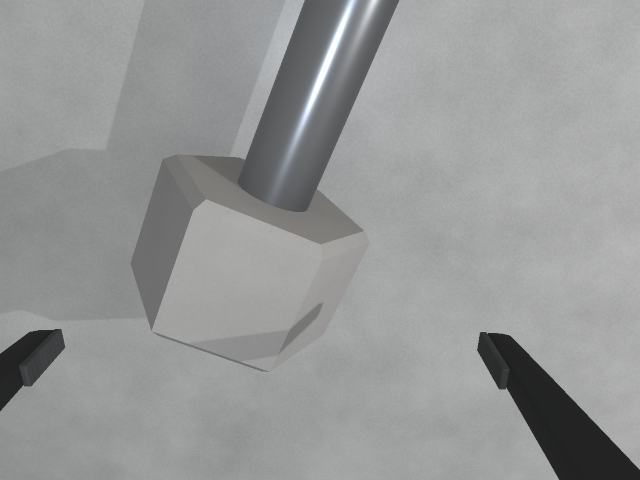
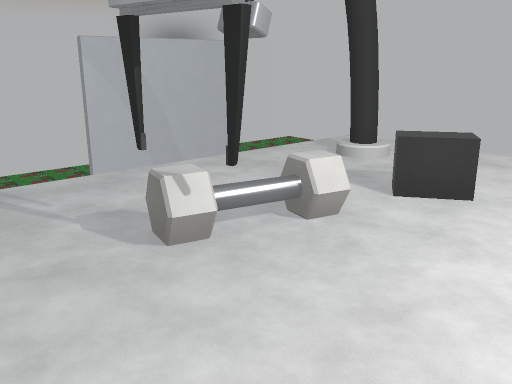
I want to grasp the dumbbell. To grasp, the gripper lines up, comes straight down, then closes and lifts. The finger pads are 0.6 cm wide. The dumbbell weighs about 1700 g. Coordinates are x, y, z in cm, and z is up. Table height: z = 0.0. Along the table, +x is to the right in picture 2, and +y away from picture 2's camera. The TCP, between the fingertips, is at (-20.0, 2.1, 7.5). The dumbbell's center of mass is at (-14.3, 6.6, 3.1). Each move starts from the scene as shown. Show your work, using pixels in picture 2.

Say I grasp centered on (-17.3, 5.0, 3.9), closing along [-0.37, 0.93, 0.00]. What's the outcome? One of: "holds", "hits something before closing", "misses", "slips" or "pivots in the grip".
Open fingertips: (203, 177) and (237, 204)
Their height above the table: 3.9 cm
Way in: clear.
The fingers overlap it by 0.4 cm from their tips.
They meet a corner or a slope.
That's too steep for friction to hold.
Answer: slips

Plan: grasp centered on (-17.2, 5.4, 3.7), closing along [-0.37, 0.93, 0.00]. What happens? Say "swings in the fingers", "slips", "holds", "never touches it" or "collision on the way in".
Open fingertips: (205, 178) and (239, 205)
Their height above the table: 3.7 cm
Way in: clear.
The fingers overlap it by 0.6 cm from their tips.
They meet a corner or a slope.
That's too steep for friction to hold.
Answer: slips
